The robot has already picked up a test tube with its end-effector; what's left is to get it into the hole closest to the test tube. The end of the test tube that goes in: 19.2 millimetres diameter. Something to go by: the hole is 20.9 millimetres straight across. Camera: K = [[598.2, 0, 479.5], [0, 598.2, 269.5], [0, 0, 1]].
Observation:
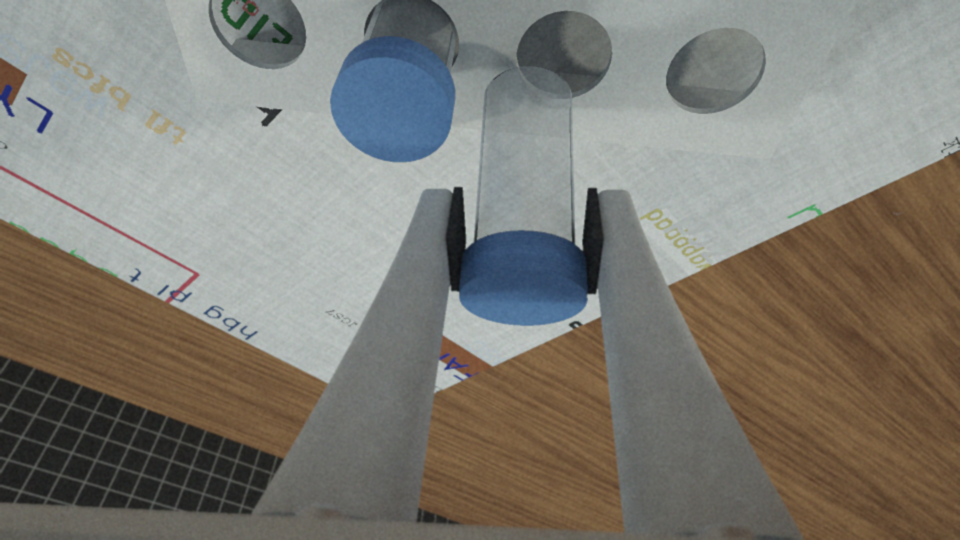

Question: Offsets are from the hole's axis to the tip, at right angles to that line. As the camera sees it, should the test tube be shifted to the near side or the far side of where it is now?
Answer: the near side
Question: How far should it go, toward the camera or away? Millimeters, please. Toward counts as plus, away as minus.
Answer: +4 mm
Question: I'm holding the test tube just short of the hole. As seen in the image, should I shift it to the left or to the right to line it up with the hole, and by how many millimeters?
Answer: To the right, 8 mm
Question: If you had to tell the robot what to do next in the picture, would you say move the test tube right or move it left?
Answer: I'd say move it right.
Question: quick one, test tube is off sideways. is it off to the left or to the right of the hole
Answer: to the left
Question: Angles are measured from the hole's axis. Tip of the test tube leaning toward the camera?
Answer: Yes
